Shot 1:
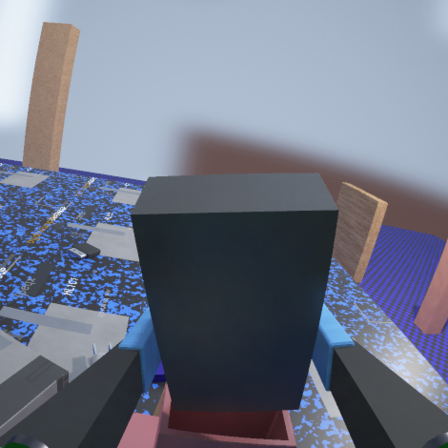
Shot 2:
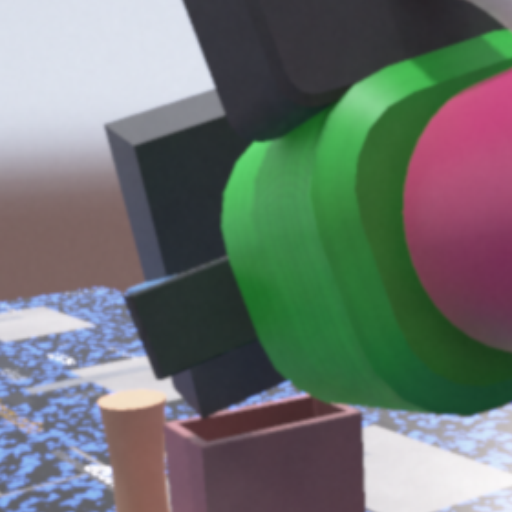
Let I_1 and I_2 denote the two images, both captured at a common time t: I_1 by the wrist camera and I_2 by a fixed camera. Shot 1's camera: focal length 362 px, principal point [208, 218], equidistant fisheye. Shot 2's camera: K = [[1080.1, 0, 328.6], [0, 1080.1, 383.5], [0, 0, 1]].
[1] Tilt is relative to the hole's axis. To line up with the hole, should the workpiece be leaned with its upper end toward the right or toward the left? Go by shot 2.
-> Its upper end should be leaned toward the right.
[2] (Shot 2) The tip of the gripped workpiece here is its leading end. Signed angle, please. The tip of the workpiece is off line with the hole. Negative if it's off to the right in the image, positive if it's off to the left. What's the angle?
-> -6.9°
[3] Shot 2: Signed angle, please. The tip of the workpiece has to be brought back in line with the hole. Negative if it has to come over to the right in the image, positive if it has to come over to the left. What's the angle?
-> 6.9°
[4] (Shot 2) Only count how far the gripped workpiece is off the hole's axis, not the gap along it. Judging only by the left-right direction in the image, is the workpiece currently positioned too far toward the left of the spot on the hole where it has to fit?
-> Yes
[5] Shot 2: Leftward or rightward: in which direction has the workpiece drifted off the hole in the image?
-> Leftward
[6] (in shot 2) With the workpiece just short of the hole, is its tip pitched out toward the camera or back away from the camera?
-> Back away from the camera
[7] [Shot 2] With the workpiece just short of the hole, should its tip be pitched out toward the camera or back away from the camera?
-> Out toward the camera
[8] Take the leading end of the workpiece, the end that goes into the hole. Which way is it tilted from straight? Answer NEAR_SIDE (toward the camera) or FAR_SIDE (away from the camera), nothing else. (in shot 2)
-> FAR_SIDE
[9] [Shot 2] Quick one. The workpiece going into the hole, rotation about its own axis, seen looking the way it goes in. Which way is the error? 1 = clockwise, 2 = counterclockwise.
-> 1
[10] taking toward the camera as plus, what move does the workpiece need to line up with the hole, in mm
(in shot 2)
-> +2 mm
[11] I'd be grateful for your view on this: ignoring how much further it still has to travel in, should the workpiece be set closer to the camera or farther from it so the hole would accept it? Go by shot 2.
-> closer
